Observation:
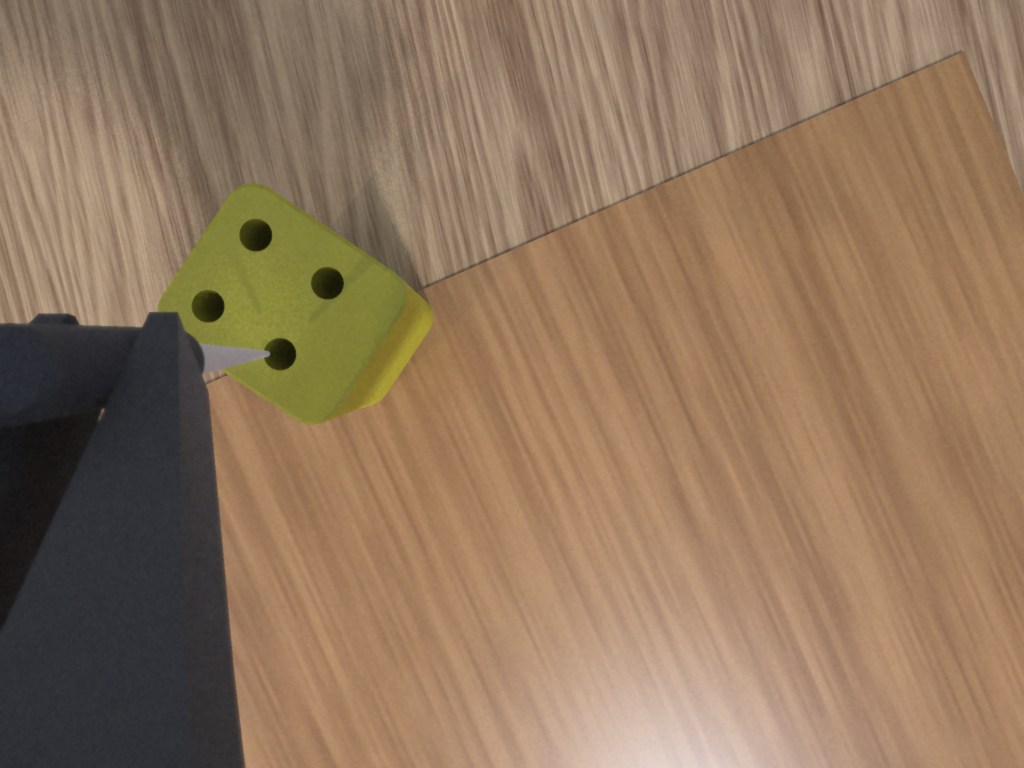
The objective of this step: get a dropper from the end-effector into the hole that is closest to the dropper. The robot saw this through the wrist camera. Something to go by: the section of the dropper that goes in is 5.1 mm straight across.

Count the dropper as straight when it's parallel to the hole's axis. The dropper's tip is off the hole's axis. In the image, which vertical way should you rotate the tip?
Down

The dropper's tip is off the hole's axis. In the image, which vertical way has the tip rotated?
Up
